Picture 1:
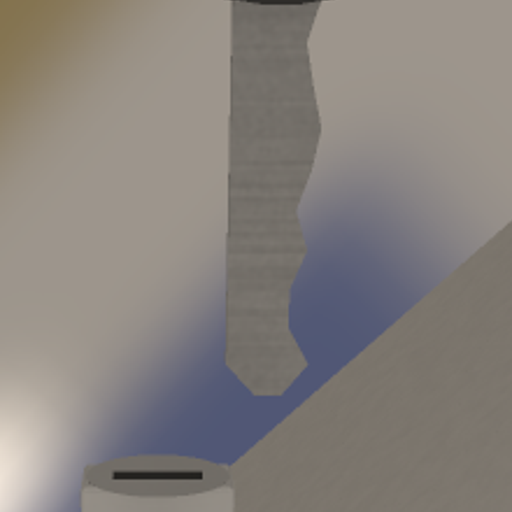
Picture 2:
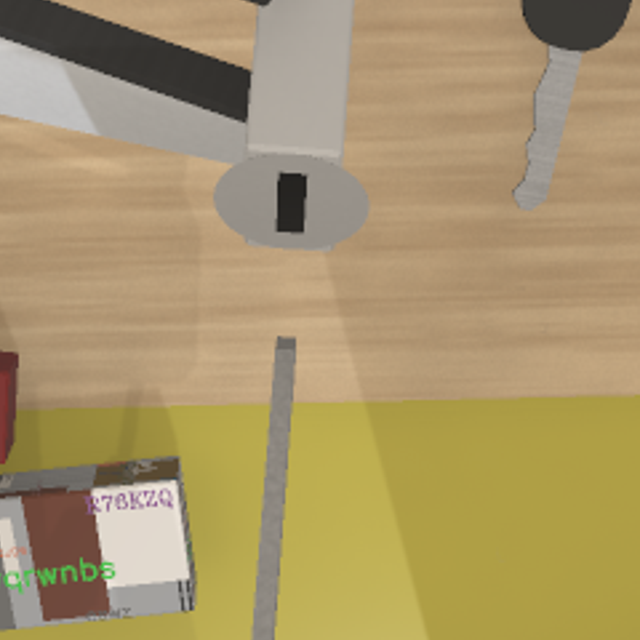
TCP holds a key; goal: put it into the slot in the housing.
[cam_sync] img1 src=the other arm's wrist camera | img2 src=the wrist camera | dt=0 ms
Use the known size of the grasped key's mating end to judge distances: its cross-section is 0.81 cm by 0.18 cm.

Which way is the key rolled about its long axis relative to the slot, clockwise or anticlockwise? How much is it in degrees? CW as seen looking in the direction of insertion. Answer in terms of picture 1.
Anticlockwise, 1°

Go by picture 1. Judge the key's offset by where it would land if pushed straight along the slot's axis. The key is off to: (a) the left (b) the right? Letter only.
b

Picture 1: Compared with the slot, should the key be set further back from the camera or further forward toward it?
Further forward

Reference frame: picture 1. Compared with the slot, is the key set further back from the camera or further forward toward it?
Further back

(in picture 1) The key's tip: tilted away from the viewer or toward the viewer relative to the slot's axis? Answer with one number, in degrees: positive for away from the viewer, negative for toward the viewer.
0
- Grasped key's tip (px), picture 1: (266,393)
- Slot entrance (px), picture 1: (157,475)
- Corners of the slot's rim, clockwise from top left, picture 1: (113,471), (202,471), (203,479), (112,479)
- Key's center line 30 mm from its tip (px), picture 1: (277,54)
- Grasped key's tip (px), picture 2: (286,343)
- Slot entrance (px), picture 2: (291,203)
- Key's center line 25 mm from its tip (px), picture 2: (267,587)
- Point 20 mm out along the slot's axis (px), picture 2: (275,402)
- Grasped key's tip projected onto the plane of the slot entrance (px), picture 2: (292,270)
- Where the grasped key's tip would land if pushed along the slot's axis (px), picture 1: (264,474)
